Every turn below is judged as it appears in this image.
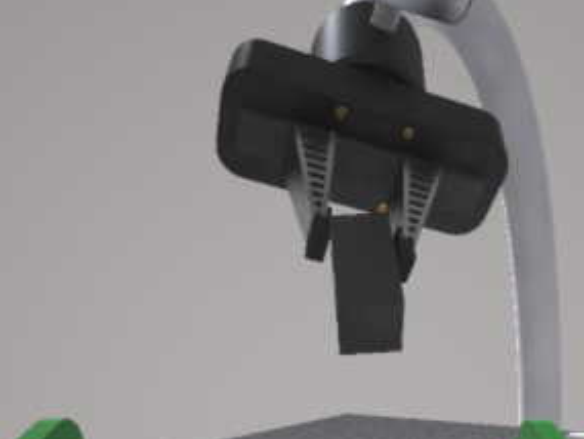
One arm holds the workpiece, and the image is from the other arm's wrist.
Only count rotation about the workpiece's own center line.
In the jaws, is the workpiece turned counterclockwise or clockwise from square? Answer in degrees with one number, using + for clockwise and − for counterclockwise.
-17
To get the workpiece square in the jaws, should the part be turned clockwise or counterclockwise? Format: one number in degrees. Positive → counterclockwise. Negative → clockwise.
-17
